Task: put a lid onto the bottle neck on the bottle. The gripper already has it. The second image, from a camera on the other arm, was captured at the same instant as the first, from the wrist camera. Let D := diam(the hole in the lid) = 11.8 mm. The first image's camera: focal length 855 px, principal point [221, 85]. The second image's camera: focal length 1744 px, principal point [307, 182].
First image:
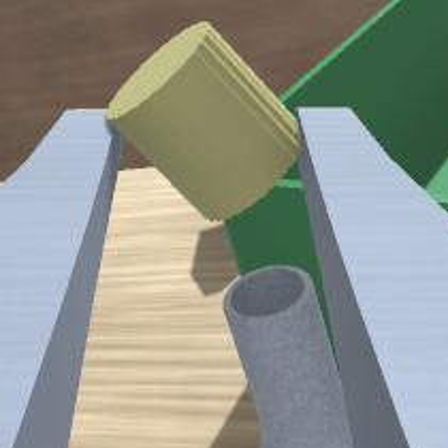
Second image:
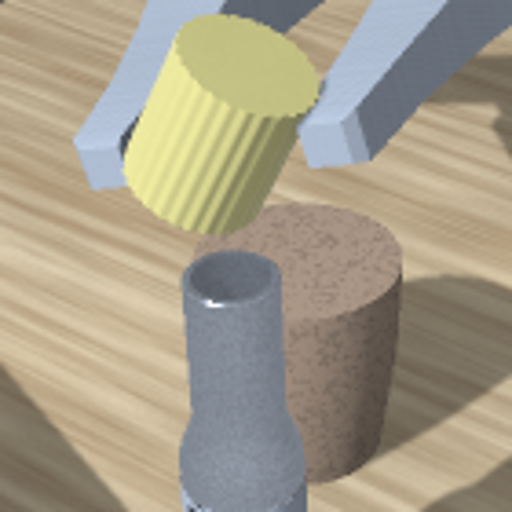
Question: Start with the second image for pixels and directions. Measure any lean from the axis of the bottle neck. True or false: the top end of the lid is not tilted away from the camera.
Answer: True
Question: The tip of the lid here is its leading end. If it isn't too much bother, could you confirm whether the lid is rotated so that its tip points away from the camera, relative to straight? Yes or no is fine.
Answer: Yes
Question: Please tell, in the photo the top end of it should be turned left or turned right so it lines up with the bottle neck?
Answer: left
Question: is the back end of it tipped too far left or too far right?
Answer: right
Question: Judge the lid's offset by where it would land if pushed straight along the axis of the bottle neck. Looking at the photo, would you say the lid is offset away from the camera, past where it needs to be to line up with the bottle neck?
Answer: No
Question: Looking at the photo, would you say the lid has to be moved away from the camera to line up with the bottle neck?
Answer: Yes
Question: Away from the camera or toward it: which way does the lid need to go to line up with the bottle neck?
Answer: away
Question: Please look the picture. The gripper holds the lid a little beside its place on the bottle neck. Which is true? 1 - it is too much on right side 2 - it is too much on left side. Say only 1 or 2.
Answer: 2
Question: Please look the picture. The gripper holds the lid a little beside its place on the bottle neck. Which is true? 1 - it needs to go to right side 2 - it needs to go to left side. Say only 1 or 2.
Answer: 1
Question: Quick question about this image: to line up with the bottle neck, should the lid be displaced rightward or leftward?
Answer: It should be displaced rightward.
